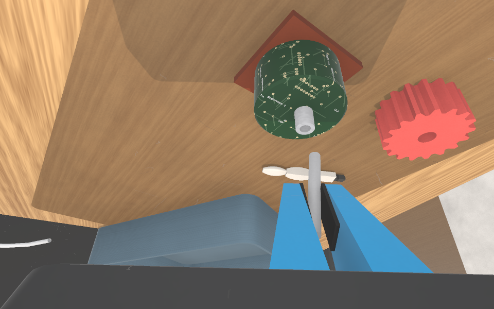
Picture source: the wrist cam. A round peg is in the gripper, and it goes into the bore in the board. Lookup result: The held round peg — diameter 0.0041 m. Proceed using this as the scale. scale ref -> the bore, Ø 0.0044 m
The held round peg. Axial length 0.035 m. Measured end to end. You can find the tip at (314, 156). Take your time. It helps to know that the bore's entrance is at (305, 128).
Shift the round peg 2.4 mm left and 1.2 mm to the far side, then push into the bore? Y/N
No. Tilt the round peg's back end 5° right and 17° to the far side, pivoting on its tip. Then make that move, and slide it straight in.
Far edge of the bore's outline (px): (305, 132)
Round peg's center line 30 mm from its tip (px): (314, 220)
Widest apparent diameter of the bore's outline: 11 px
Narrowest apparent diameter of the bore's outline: 7 px
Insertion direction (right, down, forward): [0.02, -0.83, 0.56]
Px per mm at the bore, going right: 2.5
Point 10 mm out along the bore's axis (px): (307, 149)
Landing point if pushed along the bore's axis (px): (311, 126)
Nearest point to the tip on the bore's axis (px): (308, 158)
